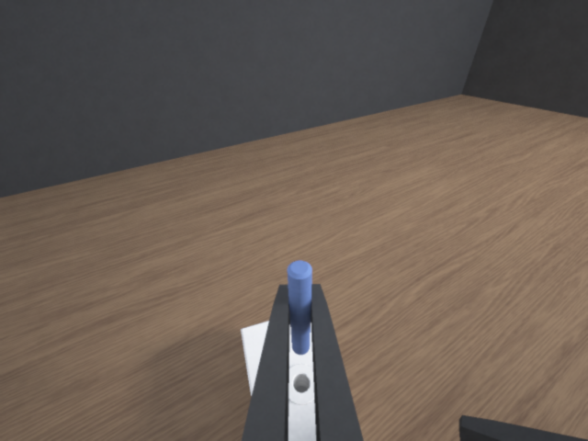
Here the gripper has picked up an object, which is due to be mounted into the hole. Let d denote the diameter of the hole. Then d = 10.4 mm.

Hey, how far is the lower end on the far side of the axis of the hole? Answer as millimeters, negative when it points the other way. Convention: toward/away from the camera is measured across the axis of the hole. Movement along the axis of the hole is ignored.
0.2
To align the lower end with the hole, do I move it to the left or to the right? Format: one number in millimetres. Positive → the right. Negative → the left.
0.0
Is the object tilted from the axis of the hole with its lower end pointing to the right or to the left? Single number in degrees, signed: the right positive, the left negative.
0
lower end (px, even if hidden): (300, 347)
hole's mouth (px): (301, 382)
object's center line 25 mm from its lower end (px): (300, 319)
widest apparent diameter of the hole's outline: 19 px
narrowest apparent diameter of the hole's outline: 17 px
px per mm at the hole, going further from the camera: 1.8
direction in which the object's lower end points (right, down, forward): [0.02, 0.79, 0.61]
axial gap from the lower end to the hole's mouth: 44.1 mm
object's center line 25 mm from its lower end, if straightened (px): (300, 319)
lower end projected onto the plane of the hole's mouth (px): (301, 382)
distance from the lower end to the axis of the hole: 0.2 mm
